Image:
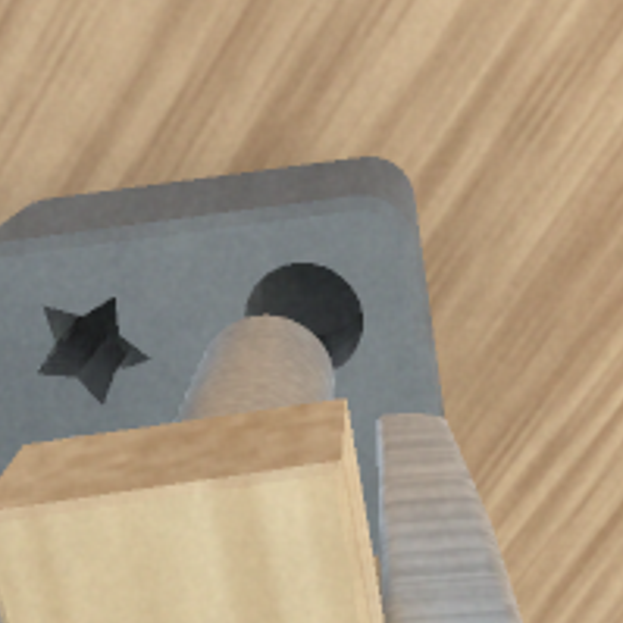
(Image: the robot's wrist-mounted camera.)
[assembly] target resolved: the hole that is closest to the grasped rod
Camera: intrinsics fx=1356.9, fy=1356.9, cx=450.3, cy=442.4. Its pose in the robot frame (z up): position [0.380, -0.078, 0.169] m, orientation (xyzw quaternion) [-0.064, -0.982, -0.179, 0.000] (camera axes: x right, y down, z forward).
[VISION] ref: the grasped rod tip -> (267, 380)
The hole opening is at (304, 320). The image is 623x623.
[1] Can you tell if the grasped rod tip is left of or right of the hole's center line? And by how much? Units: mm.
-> left, 1.7 mm
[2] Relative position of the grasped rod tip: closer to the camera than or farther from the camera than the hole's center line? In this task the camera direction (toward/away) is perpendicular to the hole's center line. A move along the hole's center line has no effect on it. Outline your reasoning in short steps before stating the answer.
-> Tip at (267, 380), hole at (304, 320)
Gap along the axis ≈ 26.6 mm
Pushed straight in, it lands at (292, 303)
Its miss has a component of 12.9 px closer to the camera
Scale that way ≈ 8.98 px/mm
Offset = 12.9 / 8.98 = 1.4 mm
So: closer
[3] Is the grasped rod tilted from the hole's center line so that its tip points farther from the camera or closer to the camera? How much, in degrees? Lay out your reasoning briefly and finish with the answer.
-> Tip at (267, 380)
30 mm back along its center line: (232, 506)
If it were straight, that would be at (221, 517)
The difference has a component of 13.3 px closer to the camera
At about 13.45 px/mm, that's 13.3 / 13.45 = 1.0 mm
Its back end leans asin(1.0 / 30) = 2° that way, so its tip points farther from the camera
So: farther, 2 degrees
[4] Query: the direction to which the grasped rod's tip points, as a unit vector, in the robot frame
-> [0.03, 0.02, -1.00]
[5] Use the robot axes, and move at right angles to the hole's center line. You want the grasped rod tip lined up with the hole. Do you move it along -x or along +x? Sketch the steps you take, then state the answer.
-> Move right ≈ 1.7 mm, along [-0.90, 0.44, 0.00]
Move farther from the camera ≈ 1.4 mm, along [0.44, 0.90, 0.00]
x: 1.7 × -0.9 + 1.4 × 0.44 = -0.9 mm
So: -x
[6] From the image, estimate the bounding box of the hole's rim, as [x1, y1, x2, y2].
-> [244, 262, 363, 377]
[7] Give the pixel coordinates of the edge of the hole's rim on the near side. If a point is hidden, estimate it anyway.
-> (321, 265)
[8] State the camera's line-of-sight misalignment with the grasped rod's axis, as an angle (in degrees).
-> 17 degrees
